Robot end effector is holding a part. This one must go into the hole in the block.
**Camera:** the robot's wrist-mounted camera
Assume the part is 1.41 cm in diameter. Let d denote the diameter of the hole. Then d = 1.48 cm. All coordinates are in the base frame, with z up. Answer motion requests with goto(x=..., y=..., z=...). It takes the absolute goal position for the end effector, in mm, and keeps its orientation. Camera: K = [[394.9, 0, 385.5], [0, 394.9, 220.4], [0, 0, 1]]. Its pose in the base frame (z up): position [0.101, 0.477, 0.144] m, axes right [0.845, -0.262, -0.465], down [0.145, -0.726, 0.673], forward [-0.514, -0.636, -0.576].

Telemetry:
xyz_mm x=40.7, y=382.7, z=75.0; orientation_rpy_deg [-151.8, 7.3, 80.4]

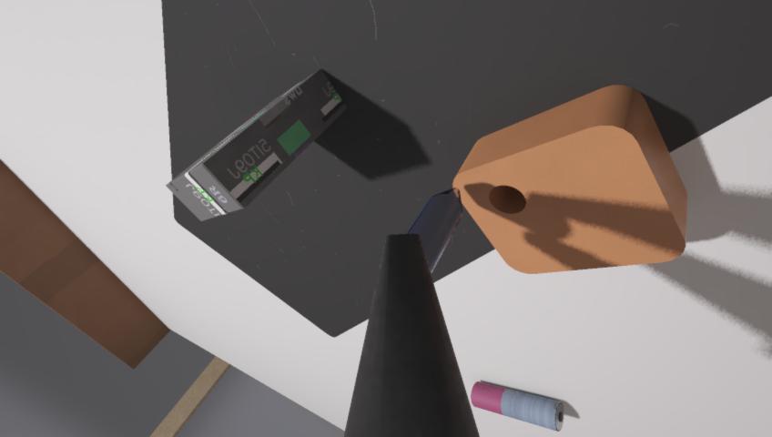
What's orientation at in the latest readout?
[-151.8, 7.3, 80.4]
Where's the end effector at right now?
x=40.7, y=382.7, z=75.0
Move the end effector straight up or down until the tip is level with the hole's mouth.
goto(x=40.7, y=382.7, z=69.8)
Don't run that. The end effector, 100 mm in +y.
goto(x=40.7, y=482.7, z=75.0)
